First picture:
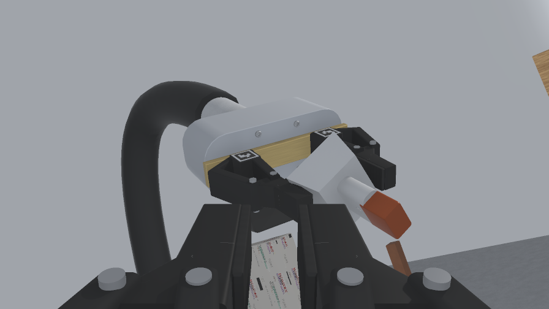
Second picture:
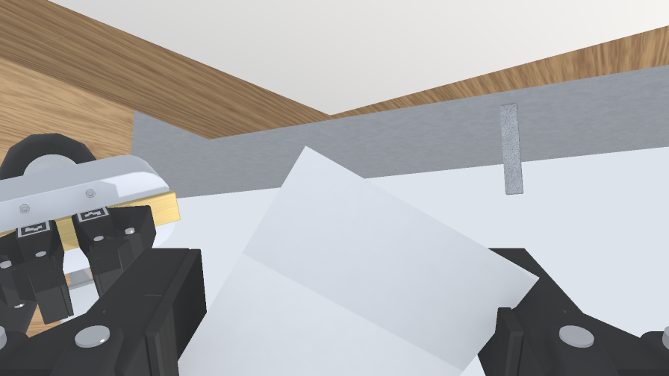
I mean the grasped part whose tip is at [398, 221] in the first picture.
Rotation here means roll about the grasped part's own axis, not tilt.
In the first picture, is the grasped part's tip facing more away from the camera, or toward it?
Toward

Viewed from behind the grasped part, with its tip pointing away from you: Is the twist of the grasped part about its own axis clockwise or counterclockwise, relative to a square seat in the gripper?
Clockwise

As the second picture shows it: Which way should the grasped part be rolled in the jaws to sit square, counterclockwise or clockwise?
Counterclockwise
